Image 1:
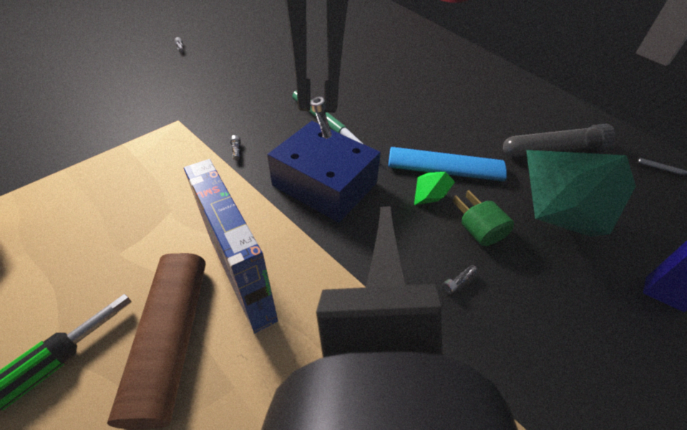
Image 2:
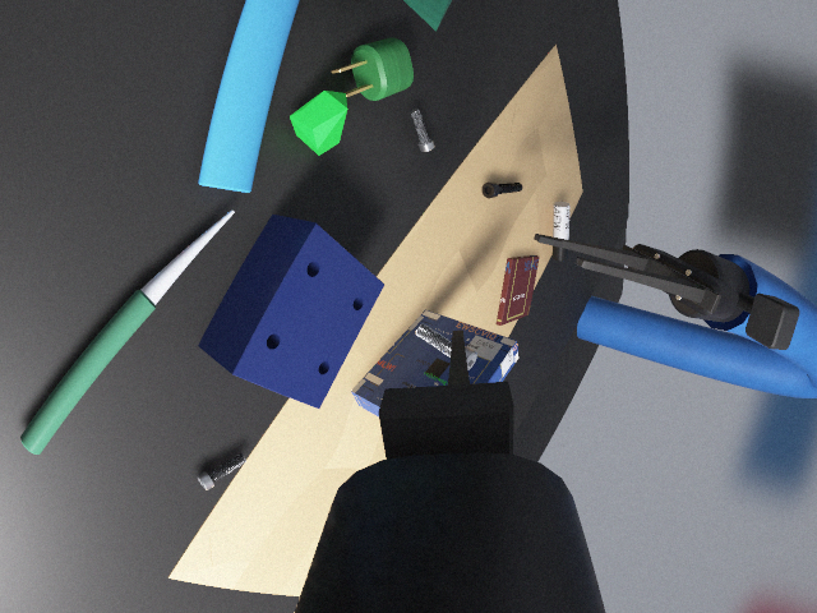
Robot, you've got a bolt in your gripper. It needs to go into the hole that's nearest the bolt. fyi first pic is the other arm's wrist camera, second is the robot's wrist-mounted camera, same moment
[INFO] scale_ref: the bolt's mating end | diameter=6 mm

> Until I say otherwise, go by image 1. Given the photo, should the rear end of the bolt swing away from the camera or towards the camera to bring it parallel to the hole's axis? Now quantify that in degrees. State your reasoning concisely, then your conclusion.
Tip at (327, 135)
20 mm back along its center line: (320, 110)
If it were straight, that would be at (327, 109)
The difference has a component of 0.2 px towards the camera
At about 0.92 px/mm, that's 0.2 / 0.92 = 0.2 mm
Its rear end leans asin(0.2 / 20) = 1° that way, so its tip points away from the camera
Answer: 1° away
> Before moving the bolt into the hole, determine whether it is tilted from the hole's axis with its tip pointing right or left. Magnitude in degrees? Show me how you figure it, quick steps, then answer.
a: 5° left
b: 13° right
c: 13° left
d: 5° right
Tip at (327, 135)
20 mm back along its center line: (320, 110)
If it were straight, that would be at (327, 109)
The difference has a component of 7.4 px left
At about 1.61 px/mm, that's 7.4 / 1.61 = 4.6 mm
Its rear end leans asin(4.6 / 20) = 13° that way, so its tip points right
Answer: b
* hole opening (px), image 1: (330, 174)
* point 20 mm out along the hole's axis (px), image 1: (330, 153)
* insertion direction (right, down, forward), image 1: [-0.02, 0.66, 0.75]
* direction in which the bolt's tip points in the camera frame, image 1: [0.20, 0.64, 0.74]
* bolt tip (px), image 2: (420, 329)
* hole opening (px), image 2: (358, 303)
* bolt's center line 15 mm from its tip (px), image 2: (447, 347)
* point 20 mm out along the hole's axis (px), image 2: (389, 315)
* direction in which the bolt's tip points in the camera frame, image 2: [-0.73, -0.47, 0.50]
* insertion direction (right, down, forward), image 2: [-0.76, -0.26, 0.59]
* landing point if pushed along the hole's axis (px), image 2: (360, 306)
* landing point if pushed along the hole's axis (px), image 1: (327, 176)
